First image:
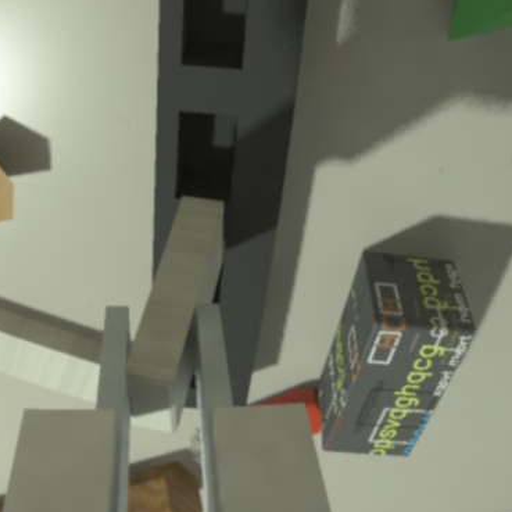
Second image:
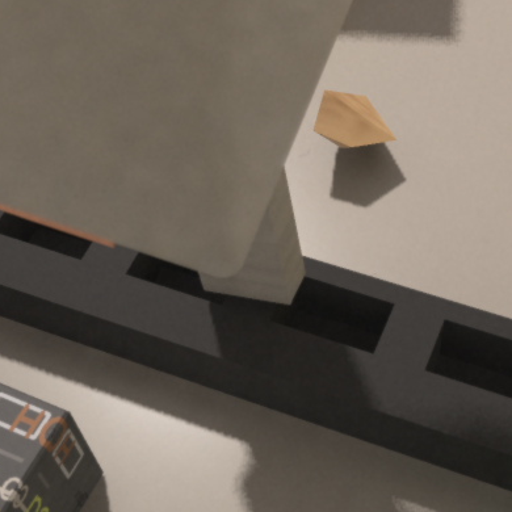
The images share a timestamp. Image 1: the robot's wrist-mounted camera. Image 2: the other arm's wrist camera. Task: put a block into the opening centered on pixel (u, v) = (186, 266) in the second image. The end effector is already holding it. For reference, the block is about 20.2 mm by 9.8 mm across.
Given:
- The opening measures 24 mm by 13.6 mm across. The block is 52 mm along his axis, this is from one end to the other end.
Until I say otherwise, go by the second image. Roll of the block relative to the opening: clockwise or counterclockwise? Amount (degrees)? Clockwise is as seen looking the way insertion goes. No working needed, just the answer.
3° counterclockwise
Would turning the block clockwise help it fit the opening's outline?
Yes.
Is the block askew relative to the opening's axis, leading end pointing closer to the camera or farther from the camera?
closer
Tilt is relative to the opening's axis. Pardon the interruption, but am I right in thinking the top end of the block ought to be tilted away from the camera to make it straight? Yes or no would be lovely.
No
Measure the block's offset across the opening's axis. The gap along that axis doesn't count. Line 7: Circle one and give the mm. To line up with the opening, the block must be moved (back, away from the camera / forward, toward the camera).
Back, away from the camera, 10.7 mm
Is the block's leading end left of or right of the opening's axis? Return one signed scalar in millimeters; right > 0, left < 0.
+14.1
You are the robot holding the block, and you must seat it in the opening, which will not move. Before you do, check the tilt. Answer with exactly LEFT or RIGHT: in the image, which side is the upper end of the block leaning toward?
LEFT
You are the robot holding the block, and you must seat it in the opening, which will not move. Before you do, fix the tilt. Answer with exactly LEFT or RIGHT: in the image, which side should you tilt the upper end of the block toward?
RIGHT
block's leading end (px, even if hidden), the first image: (203, 226)
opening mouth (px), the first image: (196, 273)
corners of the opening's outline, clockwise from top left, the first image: (173, 235), (226, 240), (218, 308), (169, 304)
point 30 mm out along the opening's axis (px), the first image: (187, 357)
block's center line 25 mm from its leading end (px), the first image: (180, 305)
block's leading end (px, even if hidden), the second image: (255, 284)
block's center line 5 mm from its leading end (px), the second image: (251, 267)
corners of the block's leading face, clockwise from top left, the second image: (224, 265), (301, 277), (288, 303), (210, 290)
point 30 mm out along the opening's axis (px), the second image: (163, 177)
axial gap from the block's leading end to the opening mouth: 3.0 mm
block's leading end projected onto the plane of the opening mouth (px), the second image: (256, 291)
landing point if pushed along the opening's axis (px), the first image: (204, 219)
